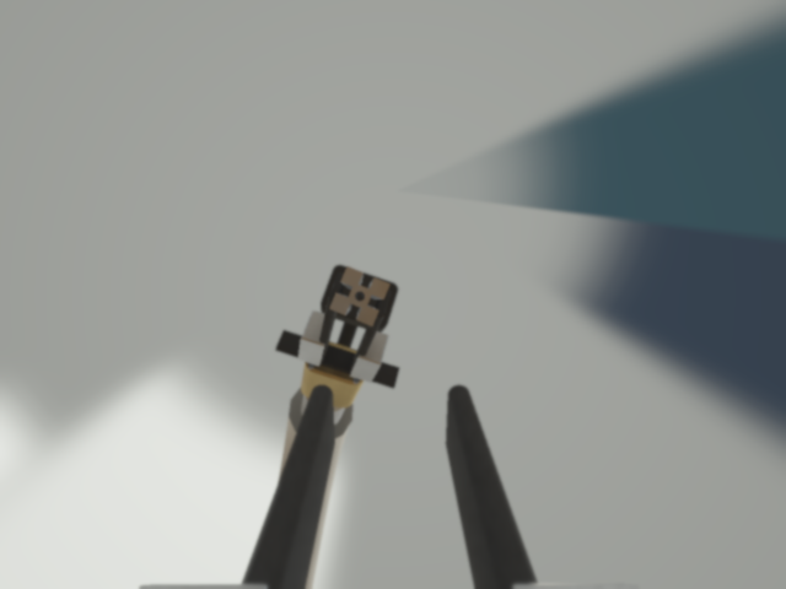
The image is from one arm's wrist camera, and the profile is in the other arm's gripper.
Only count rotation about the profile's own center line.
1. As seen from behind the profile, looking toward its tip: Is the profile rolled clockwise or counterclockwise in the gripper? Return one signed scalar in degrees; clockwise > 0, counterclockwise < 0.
-4
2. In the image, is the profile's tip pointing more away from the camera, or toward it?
toward
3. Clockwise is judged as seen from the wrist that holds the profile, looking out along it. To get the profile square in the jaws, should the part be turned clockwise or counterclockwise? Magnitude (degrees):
clockwise, 4°
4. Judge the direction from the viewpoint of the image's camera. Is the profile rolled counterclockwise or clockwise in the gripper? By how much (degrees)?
clockwise, 4°
